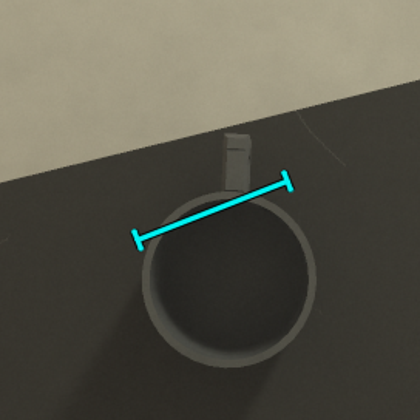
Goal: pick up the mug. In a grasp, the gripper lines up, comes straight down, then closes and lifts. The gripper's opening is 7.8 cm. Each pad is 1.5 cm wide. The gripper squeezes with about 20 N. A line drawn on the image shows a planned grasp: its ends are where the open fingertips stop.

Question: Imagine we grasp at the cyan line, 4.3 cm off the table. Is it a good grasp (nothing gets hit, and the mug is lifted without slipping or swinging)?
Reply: Yes.
